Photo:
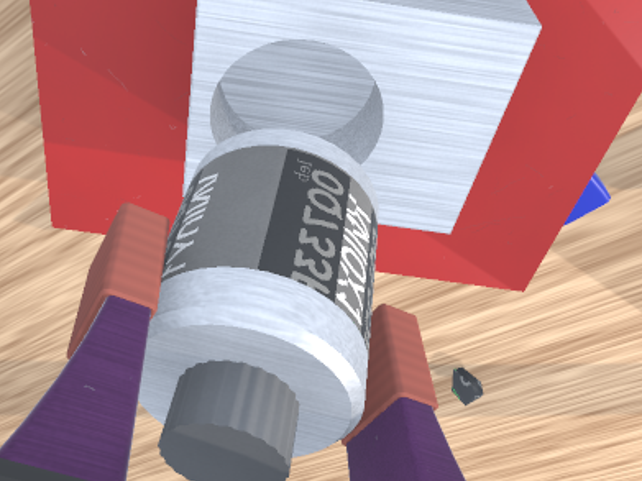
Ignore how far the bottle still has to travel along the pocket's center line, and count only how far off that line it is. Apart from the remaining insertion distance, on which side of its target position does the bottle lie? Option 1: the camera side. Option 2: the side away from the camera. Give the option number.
2
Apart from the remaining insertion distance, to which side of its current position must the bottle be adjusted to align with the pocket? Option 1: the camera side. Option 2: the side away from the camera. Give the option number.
1
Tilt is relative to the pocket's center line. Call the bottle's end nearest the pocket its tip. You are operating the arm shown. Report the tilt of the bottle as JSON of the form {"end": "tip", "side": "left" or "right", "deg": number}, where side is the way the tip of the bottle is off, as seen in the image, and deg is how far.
{"end": "tip", "side": "right", "deg": 7}
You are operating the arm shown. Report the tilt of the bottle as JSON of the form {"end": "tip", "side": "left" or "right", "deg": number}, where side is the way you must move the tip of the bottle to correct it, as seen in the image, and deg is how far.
{"end": "tip", "side": "left", "deg": 7}
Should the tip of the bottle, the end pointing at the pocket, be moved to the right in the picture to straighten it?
No
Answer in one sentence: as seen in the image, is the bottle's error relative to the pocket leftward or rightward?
Its error is leftward.
